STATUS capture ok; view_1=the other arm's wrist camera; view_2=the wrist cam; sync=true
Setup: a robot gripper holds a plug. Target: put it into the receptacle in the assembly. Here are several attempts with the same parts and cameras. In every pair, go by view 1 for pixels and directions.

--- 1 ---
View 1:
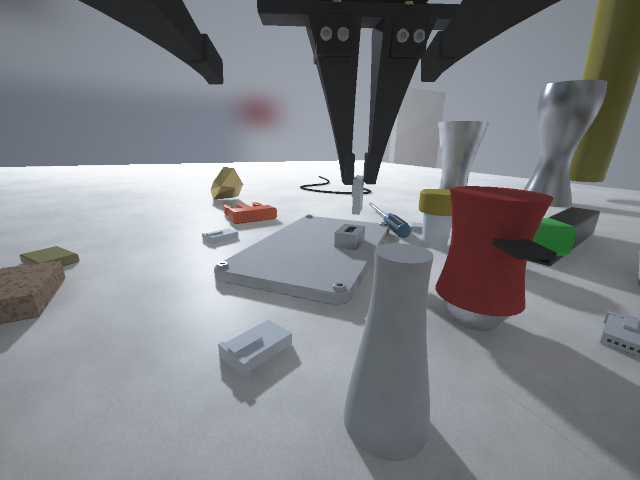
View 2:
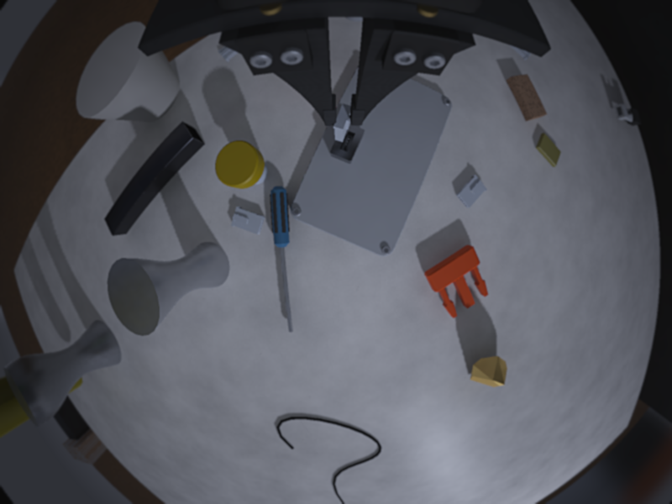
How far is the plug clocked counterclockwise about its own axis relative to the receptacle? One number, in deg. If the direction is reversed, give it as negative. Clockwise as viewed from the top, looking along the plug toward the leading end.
5
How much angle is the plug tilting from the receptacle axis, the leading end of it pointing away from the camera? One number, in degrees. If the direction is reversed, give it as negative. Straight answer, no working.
4
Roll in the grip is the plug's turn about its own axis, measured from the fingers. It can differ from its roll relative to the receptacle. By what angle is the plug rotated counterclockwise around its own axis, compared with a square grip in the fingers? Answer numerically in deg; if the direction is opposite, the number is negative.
-19

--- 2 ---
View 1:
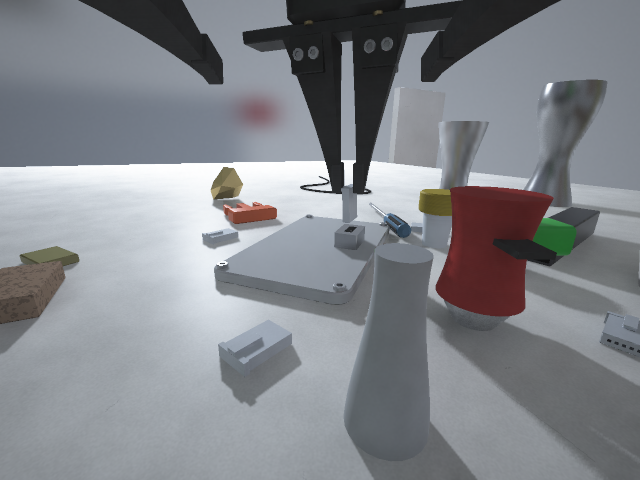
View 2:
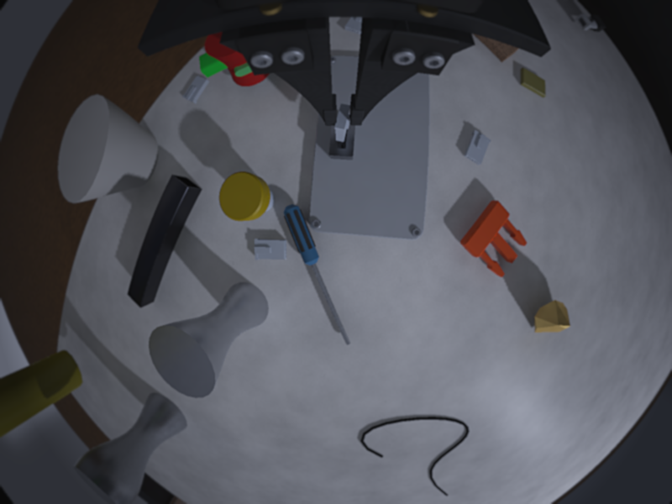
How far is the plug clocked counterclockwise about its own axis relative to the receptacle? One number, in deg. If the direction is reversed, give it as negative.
-8
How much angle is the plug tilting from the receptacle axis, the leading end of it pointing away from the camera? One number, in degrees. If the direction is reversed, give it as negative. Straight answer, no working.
3
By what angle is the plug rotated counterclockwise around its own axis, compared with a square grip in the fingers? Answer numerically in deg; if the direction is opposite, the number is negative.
-13

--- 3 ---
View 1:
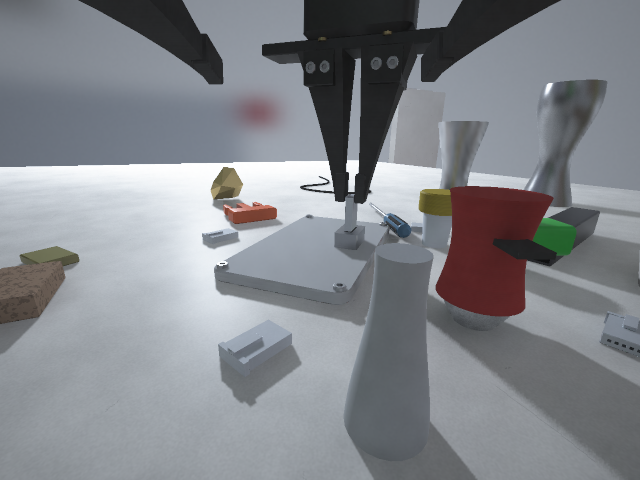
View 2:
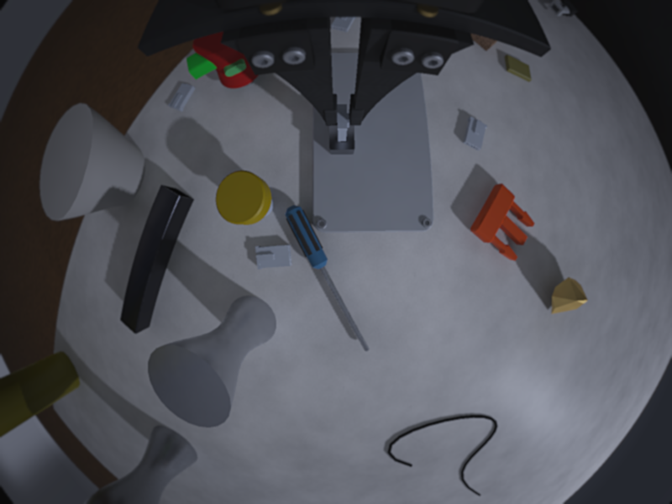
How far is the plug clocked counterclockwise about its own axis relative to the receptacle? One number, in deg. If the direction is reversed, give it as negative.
0
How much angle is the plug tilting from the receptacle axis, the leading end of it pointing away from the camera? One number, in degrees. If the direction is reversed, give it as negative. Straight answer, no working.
0
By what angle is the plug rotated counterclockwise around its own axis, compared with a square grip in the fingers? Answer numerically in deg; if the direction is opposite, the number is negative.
0

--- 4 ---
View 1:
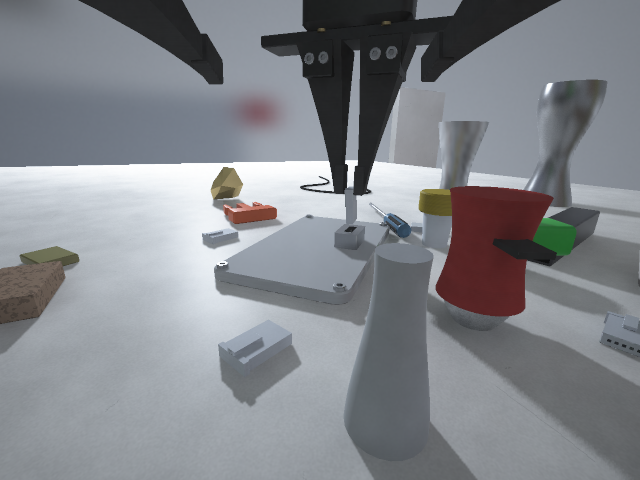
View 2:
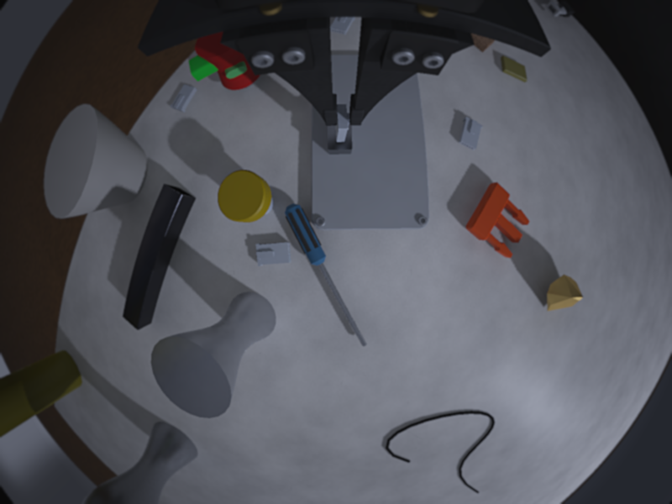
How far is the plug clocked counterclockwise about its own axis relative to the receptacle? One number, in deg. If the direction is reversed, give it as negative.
3
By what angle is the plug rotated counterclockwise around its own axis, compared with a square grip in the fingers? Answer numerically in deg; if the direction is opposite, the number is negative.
3
